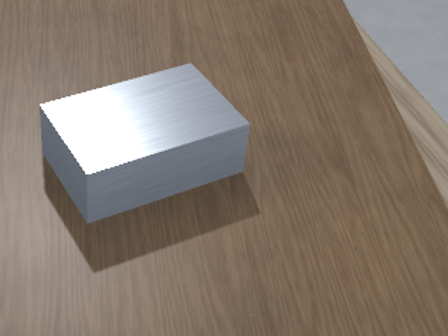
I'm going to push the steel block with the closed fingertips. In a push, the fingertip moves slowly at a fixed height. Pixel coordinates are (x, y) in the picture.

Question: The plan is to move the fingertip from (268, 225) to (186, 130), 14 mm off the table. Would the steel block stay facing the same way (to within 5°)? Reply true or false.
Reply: false
